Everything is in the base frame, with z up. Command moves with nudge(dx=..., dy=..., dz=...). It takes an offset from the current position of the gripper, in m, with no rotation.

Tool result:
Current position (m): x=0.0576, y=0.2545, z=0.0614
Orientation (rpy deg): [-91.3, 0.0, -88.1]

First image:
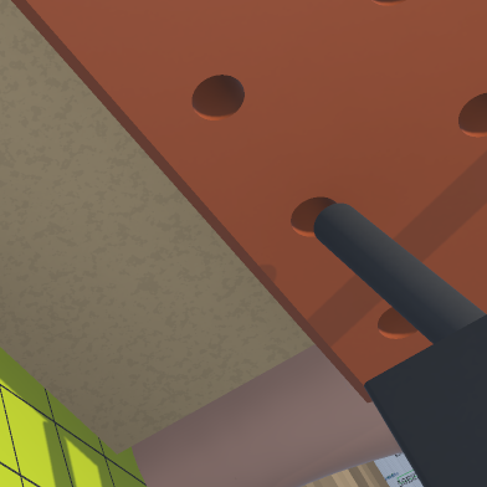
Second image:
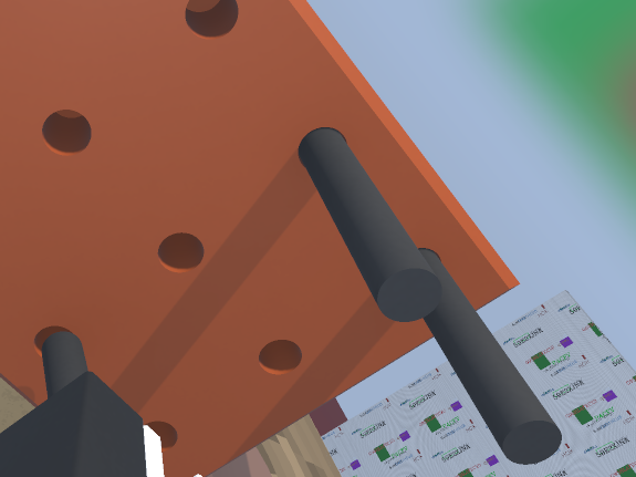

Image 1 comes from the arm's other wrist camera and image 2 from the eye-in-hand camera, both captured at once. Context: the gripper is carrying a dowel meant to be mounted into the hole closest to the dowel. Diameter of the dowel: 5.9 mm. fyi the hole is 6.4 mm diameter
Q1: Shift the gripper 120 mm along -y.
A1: nudge(dx=0.0000, dy=-0.1200, dz=0.0000)
